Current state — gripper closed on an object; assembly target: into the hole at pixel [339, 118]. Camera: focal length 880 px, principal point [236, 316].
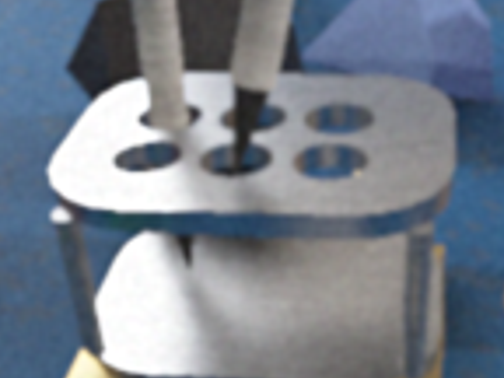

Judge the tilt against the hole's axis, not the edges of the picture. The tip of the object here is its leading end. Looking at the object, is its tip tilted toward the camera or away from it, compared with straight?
toward

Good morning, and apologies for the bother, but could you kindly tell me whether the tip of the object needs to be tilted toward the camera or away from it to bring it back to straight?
Away

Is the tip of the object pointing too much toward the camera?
Yes

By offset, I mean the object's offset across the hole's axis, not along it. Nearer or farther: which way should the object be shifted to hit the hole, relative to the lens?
Farther

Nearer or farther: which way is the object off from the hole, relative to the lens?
Nearer

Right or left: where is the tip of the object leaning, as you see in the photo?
left

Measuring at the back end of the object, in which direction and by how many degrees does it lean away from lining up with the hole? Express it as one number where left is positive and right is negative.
-14.4°

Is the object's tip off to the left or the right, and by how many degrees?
The left, 14.4°

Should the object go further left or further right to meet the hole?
right
